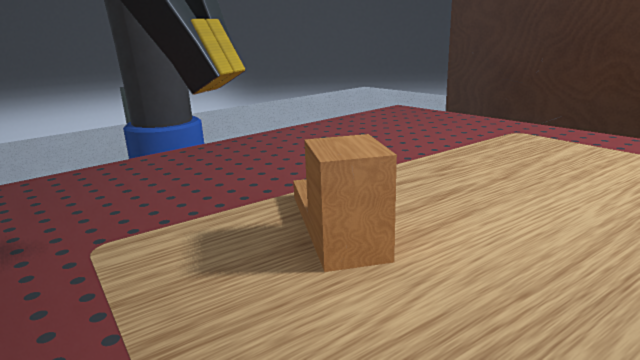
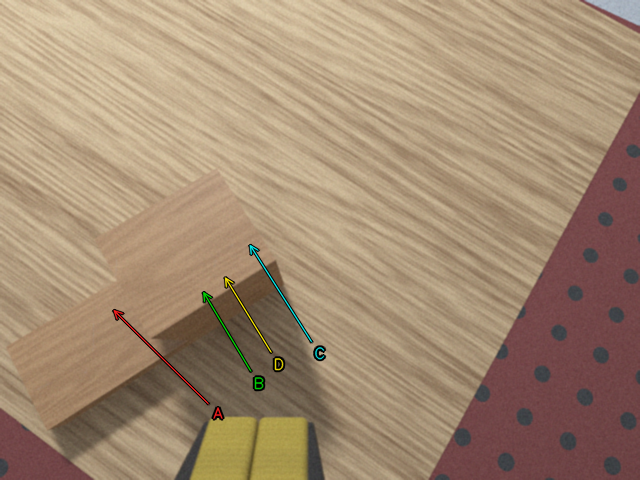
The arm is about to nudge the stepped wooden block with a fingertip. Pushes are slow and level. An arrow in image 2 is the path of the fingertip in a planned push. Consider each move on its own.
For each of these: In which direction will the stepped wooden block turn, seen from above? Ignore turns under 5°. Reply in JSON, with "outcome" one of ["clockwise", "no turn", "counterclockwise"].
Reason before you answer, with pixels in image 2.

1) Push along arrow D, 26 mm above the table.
Center of mass: (179, 285)
Path: (271, 352) to (225, 278)
Looking along the push, its line passes 17 mm right of the center of mass.
Pushing on the right turns it counterclockwise.
Answer: {"outcome": "counterclockwise"}

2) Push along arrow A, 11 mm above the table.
Center of mass: (179, 285)
Path: (208, 403) to (114, 310)
Looking along the push, its line passes 27 mm left of the center of mass.
Pushing on the left turns it clockwise.
Answer: {"outcome": "clockwise"}
